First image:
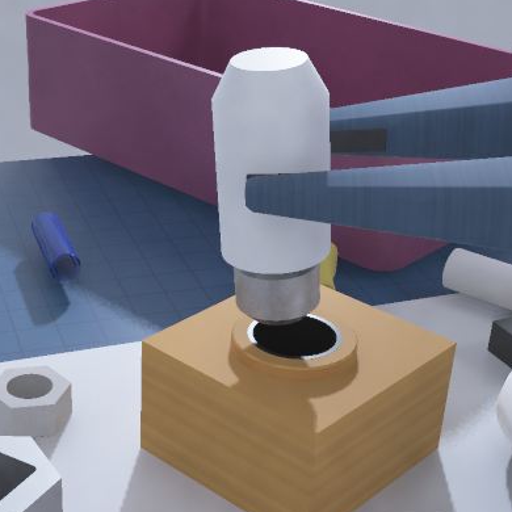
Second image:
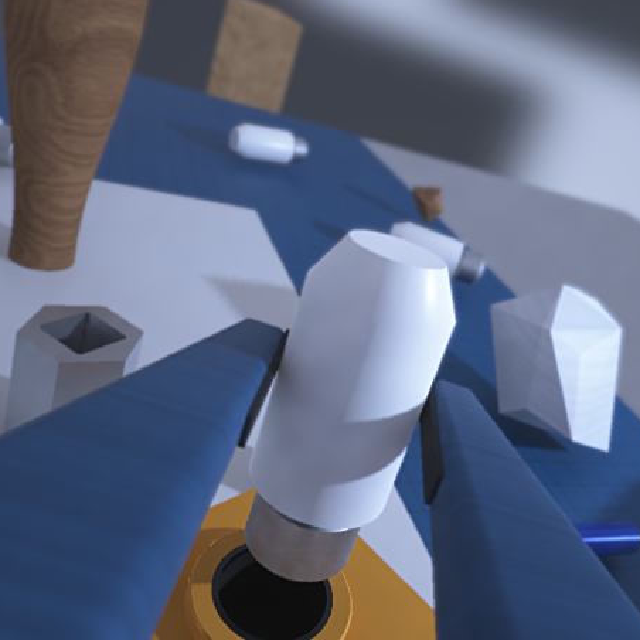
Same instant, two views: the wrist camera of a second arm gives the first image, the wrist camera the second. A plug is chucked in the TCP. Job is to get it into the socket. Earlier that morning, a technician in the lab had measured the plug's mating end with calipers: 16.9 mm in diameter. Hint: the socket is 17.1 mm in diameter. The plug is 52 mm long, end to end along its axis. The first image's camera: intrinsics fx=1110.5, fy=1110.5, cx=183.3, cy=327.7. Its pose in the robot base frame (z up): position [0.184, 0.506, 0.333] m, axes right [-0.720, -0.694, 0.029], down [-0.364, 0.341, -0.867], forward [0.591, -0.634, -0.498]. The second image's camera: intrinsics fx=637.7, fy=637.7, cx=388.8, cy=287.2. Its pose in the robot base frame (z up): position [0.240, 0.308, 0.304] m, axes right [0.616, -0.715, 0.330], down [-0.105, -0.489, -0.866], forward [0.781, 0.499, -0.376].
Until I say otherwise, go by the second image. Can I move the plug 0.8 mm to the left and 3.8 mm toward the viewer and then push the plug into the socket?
No. Tilt the plug's top 6° toward the viewer, pivoting on its tip. Then make that move, and guide it straight in.
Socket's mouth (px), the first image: [294, 334]
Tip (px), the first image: [278, 310]
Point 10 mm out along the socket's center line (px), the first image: [298, 291]
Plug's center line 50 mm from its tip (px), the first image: [269, 68]
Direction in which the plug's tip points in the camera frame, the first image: [0.08, 0.86, 0.50]
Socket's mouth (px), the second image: [273, 590]
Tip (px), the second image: [293, 552]
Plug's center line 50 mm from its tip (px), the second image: [394, 261]
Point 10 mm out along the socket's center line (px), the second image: [291, 543]
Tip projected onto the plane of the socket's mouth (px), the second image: [285, 573]
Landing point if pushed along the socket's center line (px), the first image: [276, 330]
